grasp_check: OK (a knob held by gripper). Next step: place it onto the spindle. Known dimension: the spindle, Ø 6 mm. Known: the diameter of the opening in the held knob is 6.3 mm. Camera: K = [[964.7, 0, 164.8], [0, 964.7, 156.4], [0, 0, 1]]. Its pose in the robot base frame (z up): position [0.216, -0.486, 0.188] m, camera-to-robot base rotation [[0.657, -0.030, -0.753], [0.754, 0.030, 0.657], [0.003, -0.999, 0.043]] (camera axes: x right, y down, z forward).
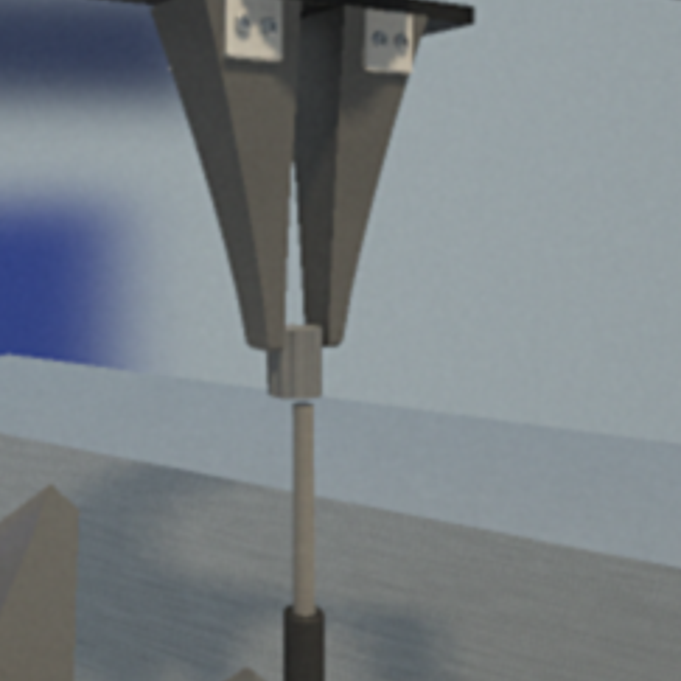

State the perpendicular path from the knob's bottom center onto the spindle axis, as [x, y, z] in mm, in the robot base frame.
[4.0, -1.2, 0.0]
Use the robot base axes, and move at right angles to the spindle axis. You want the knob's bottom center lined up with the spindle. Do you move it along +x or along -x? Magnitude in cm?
+x, 0.4 cm
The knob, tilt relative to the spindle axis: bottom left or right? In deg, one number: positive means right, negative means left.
0
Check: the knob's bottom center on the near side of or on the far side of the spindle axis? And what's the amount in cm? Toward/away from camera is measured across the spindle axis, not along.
Hard to tell from this view: somewhere between 0.4 cm to the near side and 1.2 cm to the far side. I'd look again from closer, or from another side.
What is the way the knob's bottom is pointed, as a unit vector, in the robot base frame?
[0.02, -0.01, -1.00]
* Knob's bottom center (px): (294, 394)
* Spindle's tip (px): (303, 404)
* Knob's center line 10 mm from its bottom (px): (294, 358)
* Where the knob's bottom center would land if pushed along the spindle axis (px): (294, 401)
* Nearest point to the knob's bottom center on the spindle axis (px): (303, 397)
